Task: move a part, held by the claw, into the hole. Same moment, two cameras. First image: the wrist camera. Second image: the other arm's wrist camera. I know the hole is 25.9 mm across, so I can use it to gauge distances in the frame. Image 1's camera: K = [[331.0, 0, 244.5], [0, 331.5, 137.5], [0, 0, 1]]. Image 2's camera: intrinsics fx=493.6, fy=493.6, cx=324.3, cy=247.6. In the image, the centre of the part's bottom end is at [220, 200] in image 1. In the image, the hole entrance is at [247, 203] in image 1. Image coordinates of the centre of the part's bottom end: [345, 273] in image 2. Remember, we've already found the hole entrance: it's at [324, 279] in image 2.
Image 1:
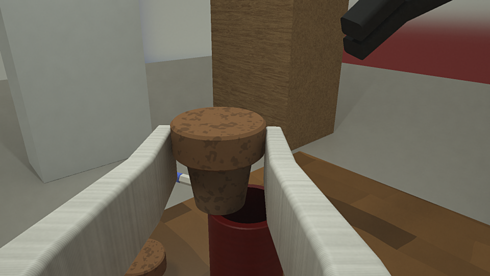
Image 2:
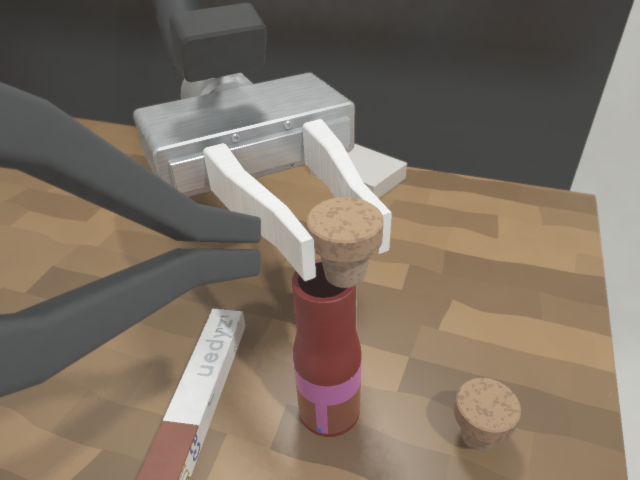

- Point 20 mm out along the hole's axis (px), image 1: [248, 158]
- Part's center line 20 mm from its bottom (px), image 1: [219, 155]
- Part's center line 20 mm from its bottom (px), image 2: [345, 242]
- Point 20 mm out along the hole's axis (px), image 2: [322, 247]
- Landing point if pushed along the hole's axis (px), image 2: [345, 273]
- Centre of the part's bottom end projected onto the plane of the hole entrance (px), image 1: [220, 200]
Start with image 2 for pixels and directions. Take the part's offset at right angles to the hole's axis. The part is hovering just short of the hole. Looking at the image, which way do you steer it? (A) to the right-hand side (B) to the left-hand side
B
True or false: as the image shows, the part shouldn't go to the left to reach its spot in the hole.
False
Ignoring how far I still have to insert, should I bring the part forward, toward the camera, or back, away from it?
I should bring it forward.
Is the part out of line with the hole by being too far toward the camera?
No
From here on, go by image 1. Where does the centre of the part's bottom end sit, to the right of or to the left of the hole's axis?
Left
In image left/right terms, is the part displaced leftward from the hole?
Yes
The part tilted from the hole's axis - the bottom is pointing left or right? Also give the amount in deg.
0.0 degrees
